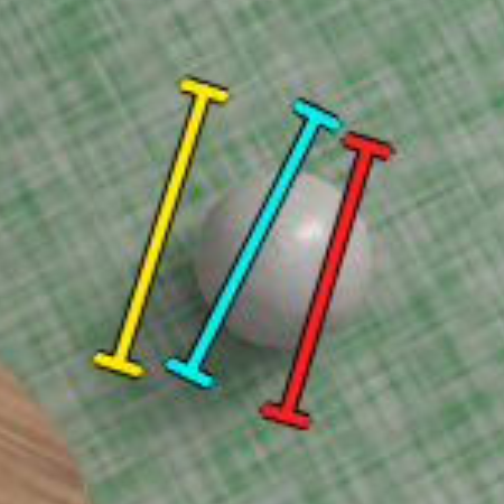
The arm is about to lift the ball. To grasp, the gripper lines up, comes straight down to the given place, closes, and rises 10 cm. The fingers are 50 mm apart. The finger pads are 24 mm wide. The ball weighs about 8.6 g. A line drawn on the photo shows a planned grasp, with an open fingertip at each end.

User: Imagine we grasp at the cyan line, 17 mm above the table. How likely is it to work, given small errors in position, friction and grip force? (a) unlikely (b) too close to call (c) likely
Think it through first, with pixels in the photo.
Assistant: Open fingertips: (189, 372) and (316, 115)
Way in: clear.
The fingers overlap it by 13 mm from their tips.
Width at the pads: 29 mm
Once gripped, the pads press on it about 10° from head-on.
Weight: about 8.6 g
Center of mass: (282, 259), 4 mm horizontally from the middle of where it's gripped
The pads can hold that.
Answer: c
